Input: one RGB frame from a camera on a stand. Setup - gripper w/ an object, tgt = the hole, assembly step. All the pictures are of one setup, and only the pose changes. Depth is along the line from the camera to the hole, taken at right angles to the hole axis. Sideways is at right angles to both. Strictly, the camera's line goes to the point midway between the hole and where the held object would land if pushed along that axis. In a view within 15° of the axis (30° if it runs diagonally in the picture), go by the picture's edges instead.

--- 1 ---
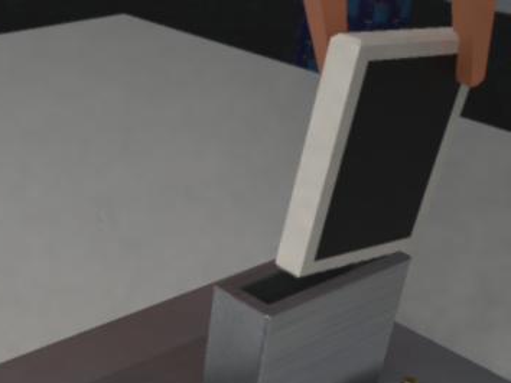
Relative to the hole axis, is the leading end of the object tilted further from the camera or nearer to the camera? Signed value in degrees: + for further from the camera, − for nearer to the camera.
-4
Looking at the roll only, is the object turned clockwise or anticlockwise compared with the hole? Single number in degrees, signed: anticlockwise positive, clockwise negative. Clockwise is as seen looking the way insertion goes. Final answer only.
-2
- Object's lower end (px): [347, 258]
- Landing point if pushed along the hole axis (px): [341, 284]
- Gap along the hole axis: 9.3 mm

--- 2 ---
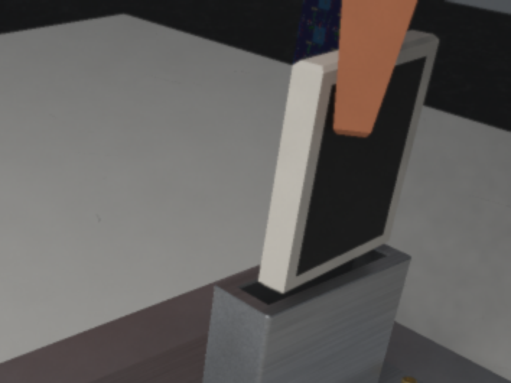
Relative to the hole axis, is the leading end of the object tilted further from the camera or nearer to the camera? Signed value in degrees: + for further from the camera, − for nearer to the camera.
0
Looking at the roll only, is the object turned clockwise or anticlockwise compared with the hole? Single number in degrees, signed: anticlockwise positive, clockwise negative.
+4
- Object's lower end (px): [325, 263]
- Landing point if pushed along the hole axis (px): [322, 277]
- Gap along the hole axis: 5.0 mm

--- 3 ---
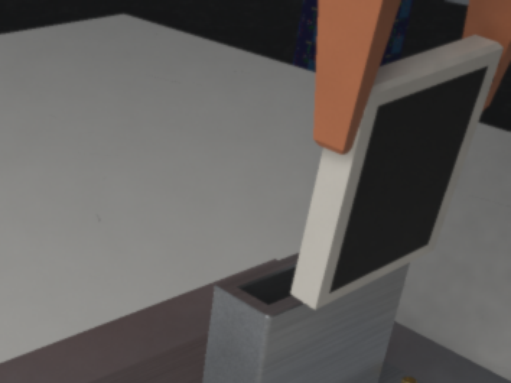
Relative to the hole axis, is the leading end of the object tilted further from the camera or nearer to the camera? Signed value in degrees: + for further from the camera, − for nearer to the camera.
+6
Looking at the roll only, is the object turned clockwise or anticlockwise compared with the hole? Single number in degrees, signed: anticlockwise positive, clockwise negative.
0
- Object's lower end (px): [363, 274]
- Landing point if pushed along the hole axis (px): [359, 294]
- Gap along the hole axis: 6.7 mm

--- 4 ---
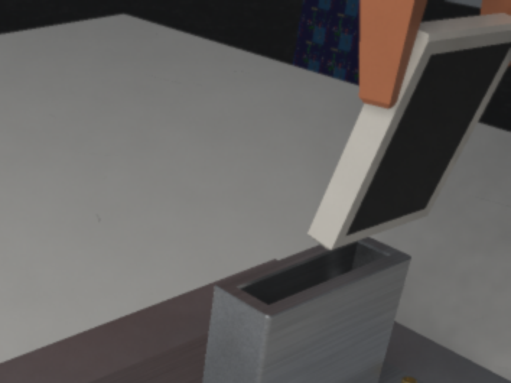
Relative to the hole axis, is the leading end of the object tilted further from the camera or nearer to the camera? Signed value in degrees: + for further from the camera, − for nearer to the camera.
+2
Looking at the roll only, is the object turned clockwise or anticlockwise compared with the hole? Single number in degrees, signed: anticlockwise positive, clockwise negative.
+3
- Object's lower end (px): [368, 227]
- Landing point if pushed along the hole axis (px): [361, 258]
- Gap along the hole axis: 11.1 mm

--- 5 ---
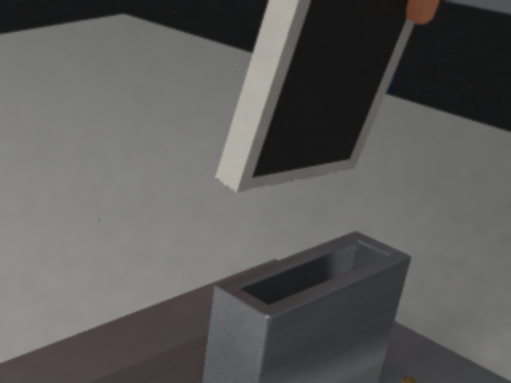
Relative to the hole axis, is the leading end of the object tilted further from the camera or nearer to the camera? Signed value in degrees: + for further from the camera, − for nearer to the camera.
+1
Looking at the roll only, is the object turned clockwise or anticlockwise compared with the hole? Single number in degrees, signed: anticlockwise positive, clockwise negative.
-1
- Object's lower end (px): [286, 176]
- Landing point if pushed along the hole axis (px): [273, 254]
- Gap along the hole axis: 27.4 mm

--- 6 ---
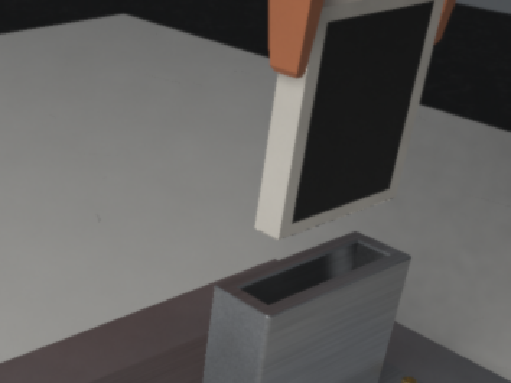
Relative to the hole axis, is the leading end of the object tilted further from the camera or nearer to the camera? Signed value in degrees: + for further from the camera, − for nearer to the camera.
0
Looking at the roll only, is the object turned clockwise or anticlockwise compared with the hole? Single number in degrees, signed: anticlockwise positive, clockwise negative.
0
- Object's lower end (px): [327, 215]
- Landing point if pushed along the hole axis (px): [316, 270]
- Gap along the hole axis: 18.9 mm
